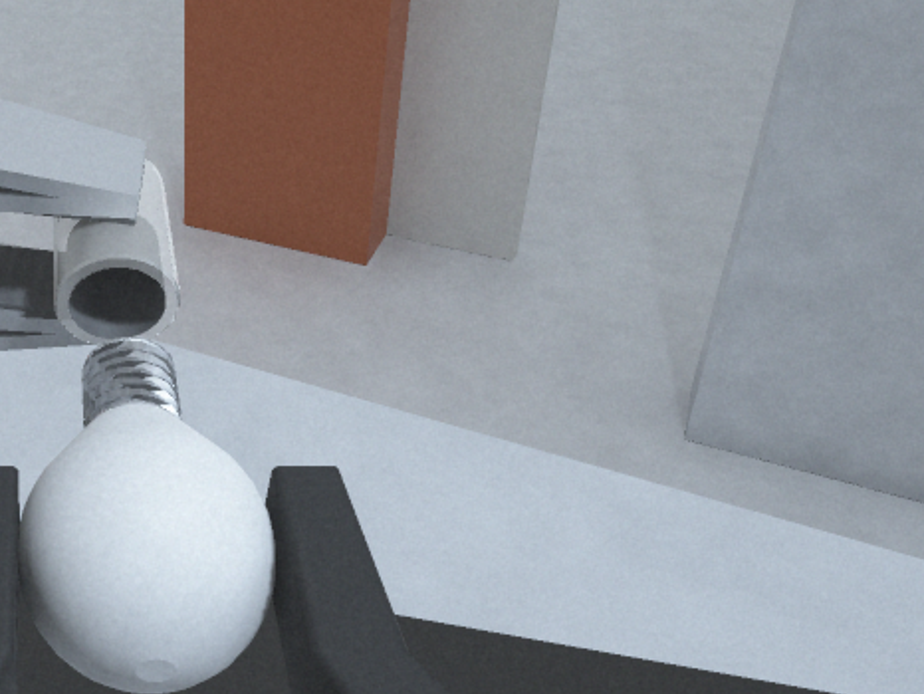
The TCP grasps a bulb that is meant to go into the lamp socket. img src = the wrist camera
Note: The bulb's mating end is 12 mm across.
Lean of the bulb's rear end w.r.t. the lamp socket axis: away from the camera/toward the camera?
toward

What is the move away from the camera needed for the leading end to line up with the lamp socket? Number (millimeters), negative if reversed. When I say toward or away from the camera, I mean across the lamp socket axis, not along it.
-3.8

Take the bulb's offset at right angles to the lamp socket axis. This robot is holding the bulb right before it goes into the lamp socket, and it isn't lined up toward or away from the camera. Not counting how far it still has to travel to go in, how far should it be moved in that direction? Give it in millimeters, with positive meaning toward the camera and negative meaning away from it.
+3.8 mm

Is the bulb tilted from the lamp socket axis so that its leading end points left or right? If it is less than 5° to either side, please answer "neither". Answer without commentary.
neither

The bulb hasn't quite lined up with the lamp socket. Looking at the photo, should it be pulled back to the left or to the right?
It should be pulled back to the left.

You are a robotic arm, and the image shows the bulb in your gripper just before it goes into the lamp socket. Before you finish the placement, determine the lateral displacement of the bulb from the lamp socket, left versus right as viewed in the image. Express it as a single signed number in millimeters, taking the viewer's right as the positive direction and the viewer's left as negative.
+0.7 mm
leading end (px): (127, 368)
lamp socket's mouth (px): (117, 304)
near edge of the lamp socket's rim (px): (114, 267)
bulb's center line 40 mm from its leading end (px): (154, 658)
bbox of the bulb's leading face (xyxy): [82, 335, 172, 400]
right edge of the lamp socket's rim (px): (165, 300)
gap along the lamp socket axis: 8.0 mm
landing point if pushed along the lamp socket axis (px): (124, 325)
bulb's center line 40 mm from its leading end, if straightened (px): (153, 667)
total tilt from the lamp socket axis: 2°
